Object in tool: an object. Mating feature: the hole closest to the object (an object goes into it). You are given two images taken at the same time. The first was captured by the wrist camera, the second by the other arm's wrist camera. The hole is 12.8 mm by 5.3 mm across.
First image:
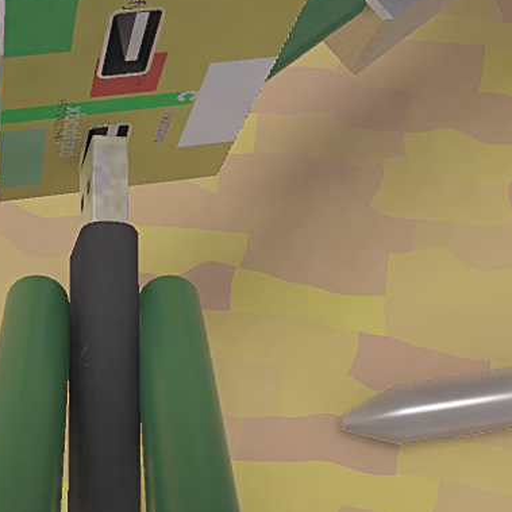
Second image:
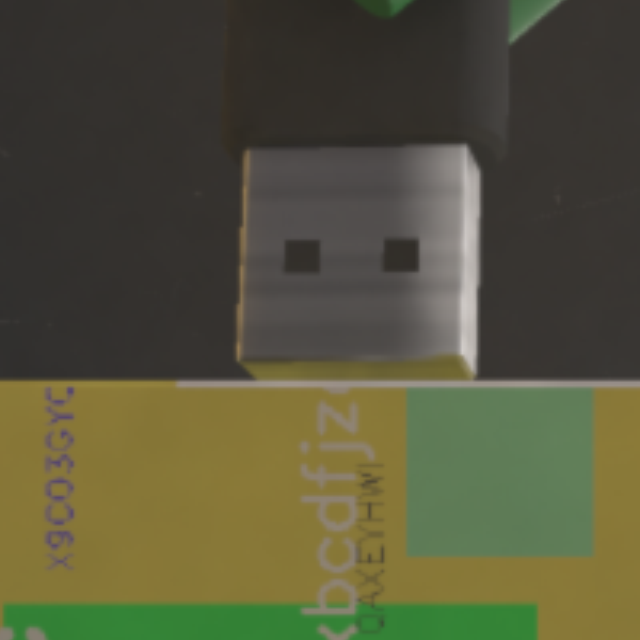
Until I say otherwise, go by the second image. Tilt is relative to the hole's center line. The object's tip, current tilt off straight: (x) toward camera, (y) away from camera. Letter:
x
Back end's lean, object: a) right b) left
a
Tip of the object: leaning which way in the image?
Left
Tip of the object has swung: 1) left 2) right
1
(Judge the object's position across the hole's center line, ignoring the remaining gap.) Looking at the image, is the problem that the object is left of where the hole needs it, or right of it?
It's right of it.
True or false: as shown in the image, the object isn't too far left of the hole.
True
